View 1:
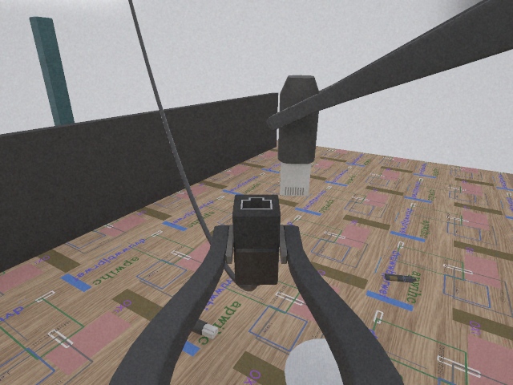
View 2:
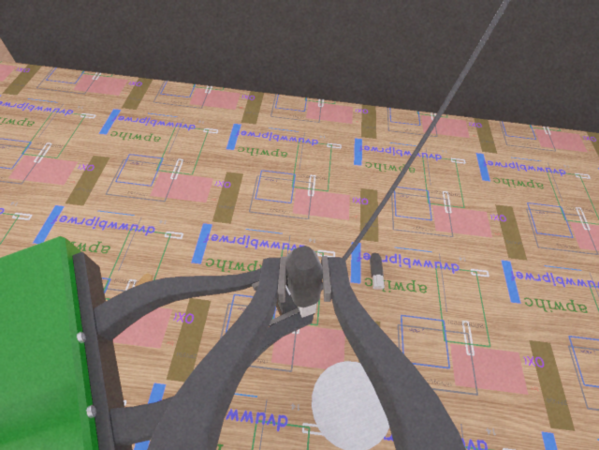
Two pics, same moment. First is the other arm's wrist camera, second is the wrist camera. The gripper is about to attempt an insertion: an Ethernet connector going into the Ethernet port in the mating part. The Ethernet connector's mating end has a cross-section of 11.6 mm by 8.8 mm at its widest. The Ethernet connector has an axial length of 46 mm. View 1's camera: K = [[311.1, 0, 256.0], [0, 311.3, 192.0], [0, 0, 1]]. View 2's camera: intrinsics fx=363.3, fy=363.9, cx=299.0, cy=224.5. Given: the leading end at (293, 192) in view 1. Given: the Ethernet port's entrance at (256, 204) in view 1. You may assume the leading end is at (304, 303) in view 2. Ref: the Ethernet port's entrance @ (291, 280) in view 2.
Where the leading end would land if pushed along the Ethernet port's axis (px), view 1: (293, 205)
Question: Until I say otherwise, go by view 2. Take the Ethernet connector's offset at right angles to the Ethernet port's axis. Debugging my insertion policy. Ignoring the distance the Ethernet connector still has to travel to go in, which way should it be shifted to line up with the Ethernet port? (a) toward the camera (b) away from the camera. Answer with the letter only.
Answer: b
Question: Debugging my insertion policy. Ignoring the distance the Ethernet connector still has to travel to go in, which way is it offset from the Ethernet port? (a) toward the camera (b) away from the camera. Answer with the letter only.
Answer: a
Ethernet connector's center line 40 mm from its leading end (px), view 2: (304, 264)
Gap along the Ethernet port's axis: 6 mm
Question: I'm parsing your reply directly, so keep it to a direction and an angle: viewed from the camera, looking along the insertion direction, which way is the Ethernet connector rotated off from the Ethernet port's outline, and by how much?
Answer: clockwise 5°
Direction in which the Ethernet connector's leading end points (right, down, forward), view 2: [0.01, 0.54, 0.84]
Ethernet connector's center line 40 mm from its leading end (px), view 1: (299, 93)
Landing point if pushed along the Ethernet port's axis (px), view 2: (304, 308)
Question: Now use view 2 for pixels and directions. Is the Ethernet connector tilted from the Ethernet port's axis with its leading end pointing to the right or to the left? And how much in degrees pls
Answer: 0°
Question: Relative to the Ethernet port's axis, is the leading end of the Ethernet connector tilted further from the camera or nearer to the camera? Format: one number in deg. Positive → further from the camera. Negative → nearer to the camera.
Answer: 0
